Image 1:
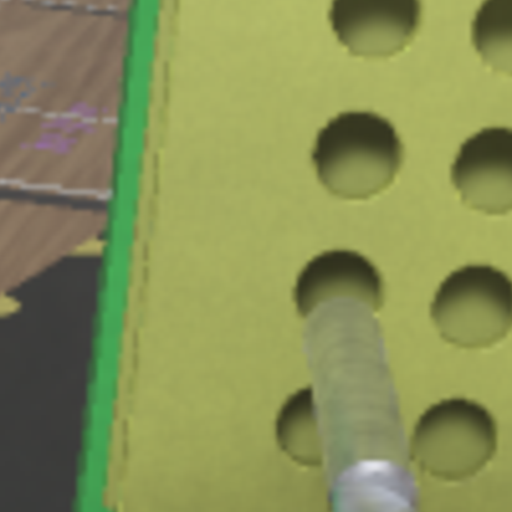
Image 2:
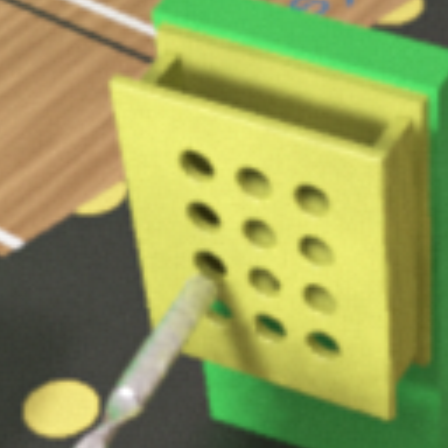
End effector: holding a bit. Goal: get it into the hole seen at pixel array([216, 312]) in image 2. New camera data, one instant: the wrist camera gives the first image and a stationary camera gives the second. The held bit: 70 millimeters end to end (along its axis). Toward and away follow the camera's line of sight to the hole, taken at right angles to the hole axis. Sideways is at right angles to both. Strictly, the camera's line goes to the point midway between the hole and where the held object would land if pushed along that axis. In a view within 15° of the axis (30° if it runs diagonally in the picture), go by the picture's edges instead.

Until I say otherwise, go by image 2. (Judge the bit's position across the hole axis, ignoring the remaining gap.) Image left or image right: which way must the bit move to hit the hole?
Image right

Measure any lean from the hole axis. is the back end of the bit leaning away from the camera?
yes

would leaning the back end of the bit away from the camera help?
no

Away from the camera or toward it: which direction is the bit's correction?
Away from the camera.
